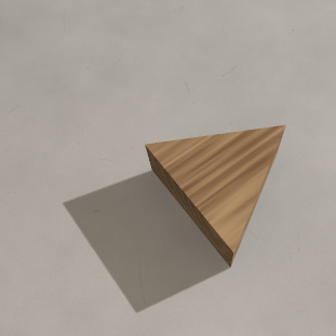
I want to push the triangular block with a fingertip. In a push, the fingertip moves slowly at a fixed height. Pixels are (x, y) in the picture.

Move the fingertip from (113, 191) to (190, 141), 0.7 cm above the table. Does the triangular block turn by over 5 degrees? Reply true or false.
true
